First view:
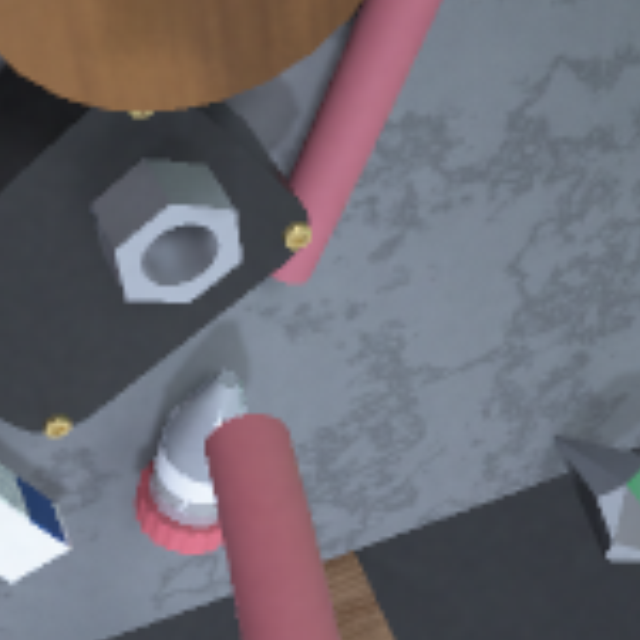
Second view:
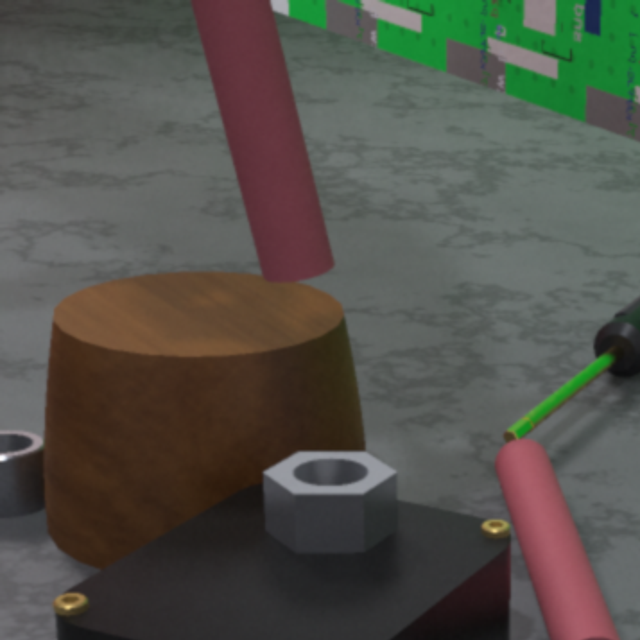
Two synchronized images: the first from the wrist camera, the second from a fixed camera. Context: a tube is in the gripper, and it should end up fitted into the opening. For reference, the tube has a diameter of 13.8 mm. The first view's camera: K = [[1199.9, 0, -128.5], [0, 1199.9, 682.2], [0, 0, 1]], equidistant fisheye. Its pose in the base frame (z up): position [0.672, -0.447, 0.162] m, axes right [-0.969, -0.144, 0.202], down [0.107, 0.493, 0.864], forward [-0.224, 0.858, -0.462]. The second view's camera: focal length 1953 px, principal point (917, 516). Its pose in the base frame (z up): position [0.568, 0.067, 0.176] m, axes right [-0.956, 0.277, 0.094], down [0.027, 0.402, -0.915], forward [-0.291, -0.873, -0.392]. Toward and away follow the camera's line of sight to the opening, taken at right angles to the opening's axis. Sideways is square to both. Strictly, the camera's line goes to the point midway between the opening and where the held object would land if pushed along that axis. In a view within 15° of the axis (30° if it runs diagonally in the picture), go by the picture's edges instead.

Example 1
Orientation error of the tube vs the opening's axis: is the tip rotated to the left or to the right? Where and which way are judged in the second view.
right
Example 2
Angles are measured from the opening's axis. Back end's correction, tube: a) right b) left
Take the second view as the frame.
a
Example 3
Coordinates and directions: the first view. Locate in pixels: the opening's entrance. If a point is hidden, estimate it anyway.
(180, 255)
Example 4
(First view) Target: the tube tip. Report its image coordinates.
(247, 442)
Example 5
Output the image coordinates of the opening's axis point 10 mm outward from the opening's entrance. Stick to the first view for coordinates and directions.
(200, 293)
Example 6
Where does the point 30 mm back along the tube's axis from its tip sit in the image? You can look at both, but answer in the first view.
(283, 604)
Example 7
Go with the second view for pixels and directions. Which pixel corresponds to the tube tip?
(299, 270)
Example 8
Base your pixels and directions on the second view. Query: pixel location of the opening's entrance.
(330, 472)
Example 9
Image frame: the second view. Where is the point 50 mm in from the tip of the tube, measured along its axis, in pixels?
(234, 14)
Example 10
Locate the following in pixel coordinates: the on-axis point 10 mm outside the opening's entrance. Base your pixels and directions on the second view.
(329, 426)
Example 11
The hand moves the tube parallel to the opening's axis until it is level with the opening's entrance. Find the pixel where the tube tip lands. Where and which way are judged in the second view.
(305, 473)
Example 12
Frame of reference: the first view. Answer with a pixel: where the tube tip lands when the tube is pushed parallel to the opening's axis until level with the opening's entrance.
(154, 257)
